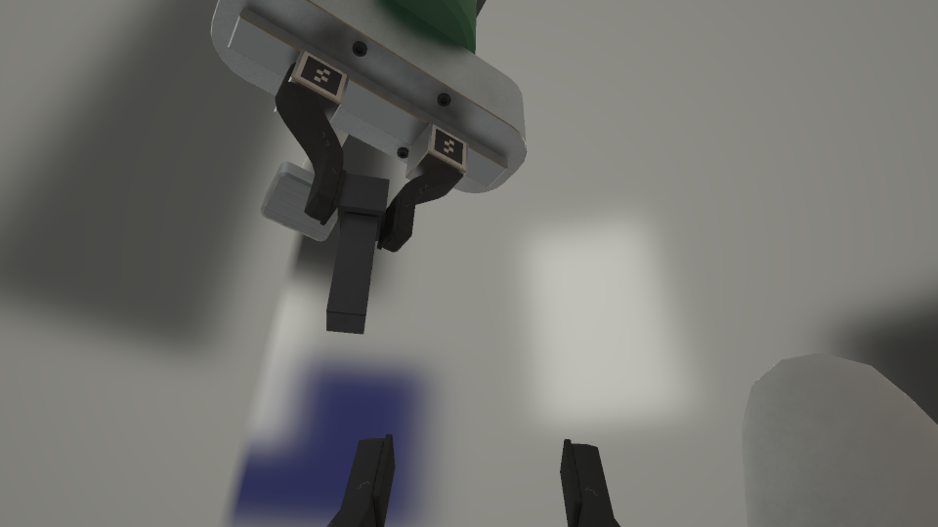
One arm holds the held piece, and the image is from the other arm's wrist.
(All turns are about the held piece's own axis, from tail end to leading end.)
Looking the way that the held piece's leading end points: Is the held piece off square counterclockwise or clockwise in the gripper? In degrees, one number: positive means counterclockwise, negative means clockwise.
-23

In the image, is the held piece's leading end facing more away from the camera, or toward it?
Toward
